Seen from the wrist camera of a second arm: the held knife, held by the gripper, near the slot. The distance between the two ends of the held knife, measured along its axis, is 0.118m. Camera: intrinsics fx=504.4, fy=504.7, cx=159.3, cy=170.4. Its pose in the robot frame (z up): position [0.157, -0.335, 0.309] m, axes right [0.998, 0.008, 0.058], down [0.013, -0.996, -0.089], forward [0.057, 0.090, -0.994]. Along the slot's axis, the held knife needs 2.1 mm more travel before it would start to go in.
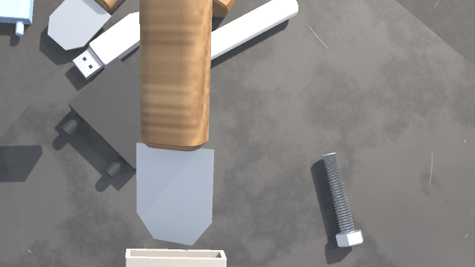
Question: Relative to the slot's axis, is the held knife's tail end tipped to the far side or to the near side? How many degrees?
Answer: Near side, 3°

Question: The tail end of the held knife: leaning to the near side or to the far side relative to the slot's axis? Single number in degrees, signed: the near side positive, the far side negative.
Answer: 3

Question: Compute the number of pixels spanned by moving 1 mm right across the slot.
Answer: 3.3

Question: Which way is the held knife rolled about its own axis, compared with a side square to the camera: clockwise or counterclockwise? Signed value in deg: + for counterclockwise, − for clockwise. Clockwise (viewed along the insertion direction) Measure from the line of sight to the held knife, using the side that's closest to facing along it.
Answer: -23

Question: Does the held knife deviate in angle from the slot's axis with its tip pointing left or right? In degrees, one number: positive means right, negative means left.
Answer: 1

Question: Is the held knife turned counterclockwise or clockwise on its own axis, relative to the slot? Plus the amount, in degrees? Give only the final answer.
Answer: Clockwise, 26°

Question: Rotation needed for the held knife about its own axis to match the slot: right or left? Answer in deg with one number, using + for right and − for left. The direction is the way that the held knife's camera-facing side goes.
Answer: 26

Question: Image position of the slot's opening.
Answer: (175, 253)

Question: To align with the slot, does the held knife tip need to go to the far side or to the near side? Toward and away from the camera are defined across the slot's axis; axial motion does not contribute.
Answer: Near side

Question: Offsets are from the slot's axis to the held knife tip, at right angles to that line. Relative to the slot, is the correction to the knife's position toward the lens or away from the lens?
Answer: Toward the lens

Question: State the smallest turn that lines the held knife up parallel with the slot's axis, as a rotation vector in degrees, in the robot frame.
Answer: [-3, 0, -1]

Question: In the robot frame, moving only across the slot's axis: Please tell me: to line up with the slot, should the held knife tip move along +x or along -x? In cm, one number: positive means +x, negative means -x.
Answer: 0.04

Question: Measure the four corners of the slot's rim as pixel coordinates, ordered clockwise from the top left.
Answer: (130, 250), (219, 251), (221, 257), (130, 256)

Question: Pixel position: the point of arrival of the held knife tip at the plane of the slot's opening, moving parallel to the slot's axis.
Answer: (172, 247)

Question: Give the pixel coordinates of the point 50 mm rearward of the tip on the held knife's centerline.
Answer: (174, 79)

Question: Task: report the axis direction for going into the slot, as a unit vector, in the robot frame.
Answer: [0.00, -0.95, -0.31]
